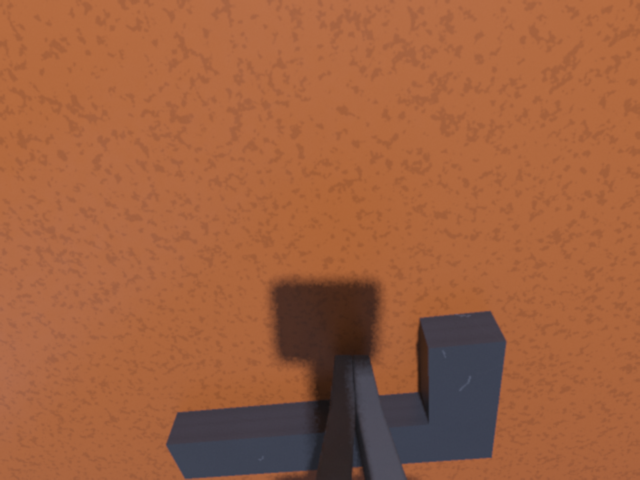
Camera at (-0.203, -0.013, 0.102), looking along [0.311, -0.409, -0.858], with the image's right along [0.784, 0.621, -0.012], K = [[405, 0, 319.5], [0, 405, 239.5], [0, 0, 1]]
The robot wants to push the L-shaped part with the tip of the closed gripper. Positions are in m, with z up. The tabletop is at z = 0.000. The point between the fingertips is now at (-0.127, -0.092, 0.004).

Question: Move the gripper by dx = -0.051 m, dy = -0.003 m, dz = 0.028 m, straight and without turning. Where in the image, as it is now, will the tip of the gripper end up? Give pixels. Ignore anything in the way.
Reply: (196, 370)

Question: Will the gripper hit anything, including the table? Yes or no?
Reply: No
